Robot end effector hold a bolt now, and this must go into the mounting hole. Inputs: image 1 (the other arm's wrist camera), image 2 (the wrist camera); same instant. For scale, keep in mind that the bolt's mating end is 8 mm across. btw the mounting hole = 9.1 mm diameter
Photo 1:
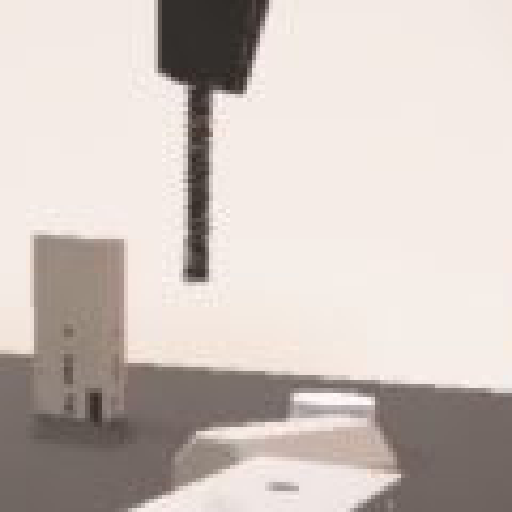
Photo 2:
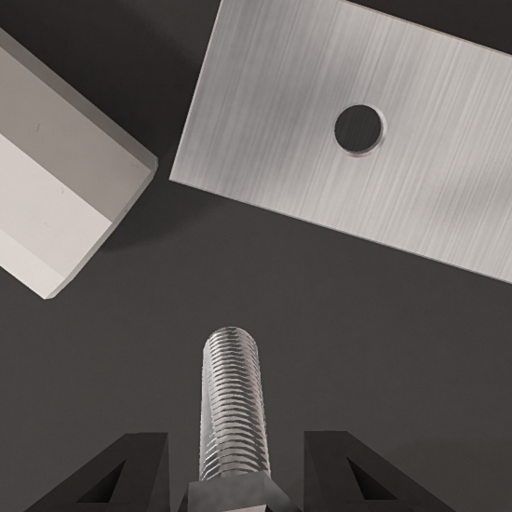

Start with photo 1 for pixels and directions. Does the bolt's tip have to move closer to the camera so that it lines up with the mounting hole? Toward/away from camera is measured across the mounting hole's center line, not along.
Yes
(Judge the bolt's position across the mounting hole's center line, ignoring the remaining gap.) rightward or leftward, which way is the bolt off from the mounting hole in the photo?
leftward
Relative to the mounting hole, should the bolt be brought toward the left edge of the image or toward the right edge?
It should be brought toward the right edge.
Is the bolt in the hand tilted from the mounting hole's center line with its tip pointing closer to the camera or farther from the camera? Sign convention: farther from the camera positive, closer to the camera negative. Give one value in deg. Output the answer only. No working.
0.9
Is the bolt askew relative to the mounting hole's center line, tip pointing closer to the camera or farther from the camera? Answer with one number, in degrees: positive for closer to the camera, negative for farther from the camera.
-0.9
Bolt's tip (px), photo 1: [196, 282]
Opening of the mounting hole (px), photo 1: [285, 486]
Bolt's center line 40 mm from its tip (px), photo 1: [200, 97]
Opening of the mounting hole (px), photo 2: [359, 130]
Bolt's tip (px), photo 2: [230, 350]
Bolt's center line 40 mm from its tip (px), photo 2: [236, 506]
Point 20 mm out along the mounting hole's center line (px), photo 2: [376, 148]
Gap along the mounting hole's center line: 42.8 mm
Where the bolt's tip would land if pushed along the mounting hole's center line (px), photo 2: [230, 263]
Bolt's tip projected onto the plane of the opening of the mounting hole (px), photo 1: [191, 458]
